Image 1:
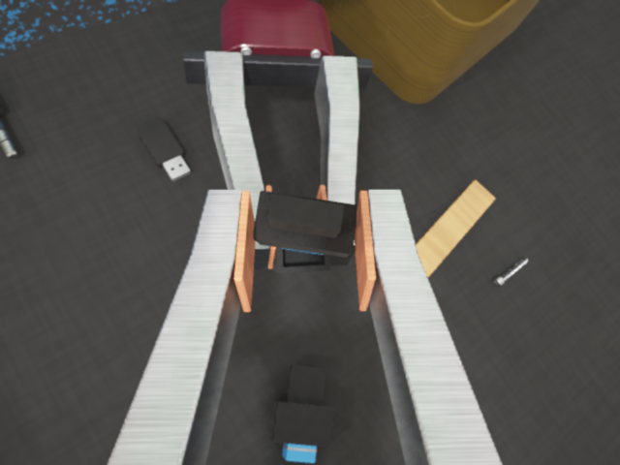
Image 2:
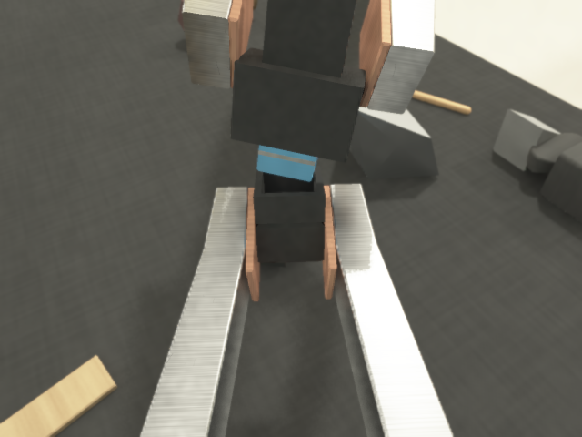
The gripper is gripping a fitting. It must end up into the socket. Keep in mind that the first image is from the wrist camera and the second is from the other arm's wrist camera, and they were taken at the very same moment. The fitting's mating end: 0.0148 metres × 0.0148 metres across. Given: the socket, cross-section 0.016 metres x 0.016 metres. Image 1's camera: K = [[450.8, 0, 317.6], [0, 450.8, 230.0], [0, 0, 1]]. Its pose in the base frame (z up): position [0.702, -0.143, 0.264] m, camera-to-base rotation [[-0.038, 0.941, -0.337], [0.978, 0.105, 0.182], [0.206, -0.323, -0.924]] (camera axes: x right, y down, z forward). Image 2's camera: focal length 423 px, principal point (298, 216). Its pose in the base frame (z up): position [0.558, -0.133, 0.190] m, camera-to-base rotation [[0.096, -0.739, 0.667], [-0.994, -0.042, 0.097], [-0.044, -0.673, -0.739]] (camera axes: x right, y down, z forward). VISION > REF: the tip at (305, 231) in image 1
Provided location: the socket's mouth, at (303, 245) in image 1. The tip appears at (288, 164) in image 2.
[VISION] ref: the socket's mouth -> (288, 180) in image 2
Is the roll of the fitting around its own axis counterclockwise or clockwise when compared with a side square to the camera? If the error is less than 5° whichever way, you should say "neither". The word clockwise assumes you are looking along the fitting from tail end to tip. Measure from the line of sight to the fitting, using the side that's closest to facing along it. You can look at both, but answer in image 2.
clockwise
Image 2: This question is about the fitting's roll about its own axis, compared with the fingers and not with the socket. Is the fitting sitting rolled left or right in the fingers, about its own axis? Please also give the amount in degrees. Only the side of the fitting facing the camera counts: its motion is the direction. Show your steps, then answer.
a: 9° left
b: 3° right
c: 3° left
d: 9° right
Across its tip, its midline runs from (264, 159) to (313, 169)
Square in the fingers, that would run from (263, 161) to (313, 167)
So it's rolled about 9° left
Final answer: a
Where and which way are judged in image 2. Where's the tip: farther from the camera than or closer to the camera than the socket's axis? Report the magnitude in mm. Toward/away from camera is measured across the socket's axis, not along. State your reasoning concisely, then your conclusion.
Tip at (288, 164), socket at (288, 180)
Gap along the axis ≈ 7.2 mm
Pushed straight in, it lands at (289, 187)
Its miss has a component of 7.4 px closer to the camera
Scale that way ≈ 1.5 px/mm
Offset = 7.4 / 1.5 = 4.9 mm
Final answer: closer, 4.9 mm
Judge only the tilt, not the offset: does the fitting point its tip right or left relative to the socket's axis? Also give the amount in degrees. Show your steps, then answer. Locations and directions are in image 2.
Tip at (288, 164)
30 mm back along its center line: (305, 54)
If it were straight, that would be at (285, 50)
The difference has a component of 19.2 px right
At about 4.14 px/mm, that's 19.2 / 4.14 = 4.6 mm
Its tail end leans asin(4.6 / 30) = 9° that way, so its tip points left
Final answer: left, 9°
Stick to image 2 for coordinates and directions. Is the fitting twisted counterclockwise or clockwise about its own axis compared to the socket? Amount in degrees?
clockwise, 11°
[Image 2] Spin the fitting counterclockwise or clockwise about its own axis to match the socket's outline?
counterclockwise
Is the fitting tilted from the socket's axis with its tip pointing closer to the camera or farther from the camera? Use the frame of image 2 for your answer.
farther
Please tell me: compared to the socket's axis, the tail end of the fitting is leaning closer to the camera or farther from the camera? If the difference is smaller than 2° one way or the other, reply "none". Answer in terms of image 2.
closer
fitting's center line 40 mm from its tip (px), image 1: (306, 216)
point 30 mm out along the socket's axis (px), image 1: (318, 245)
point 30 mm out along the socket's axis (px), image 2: (286, 76)
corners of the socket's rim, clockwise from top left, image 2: (263, 169), (314, 168), (317, 191), (260, 193)
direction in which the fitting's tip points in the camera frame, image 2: [-0.14, 0.81, 0.57]
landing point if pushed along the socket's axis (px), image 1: (302, 232)
